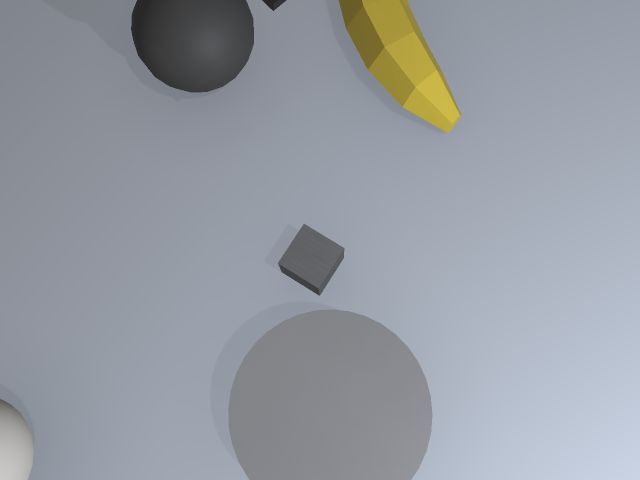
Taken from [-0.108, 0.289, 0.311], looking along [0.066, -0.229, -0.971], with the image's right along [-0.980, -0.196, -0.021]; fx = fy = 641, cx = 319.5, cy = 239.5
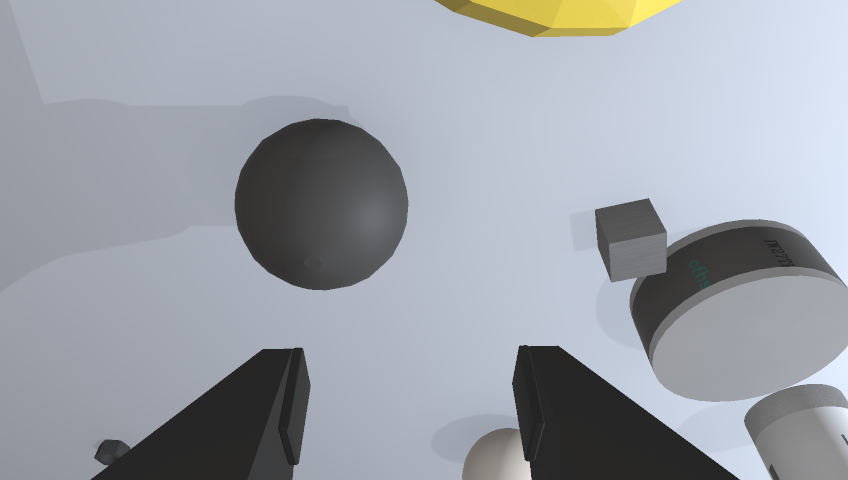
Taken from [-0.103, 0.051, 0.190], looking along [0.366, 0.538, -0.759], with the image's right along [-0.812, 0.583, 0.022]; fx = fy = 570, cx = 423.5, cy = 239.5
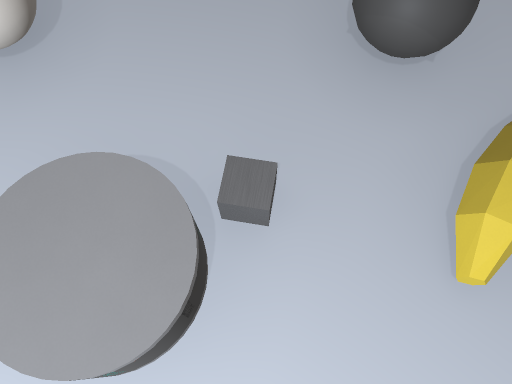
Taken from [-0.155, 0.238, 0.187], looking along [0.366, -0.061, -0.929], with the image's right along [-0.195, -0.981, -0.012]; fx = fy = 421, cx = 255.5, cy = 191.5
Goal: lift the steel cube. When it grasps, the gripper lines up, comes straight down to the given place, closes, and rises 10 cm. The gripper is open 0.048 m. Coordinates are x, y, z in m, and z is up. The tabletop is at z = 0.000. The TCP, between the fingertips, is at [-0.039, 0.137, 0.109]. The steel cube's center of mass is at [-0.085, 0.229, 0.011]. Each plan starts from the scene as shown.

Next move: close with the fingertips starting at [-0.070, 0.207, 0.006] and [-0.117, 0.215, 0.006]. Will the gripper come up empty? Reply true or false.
true

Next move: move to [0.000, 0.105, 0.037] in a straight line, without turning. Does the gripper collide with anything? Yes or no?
Yes

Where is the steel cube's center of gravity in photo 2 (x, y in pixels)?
[630, 240]

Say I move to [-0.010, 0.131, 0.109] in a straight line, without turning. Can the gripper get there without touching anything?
Yes.
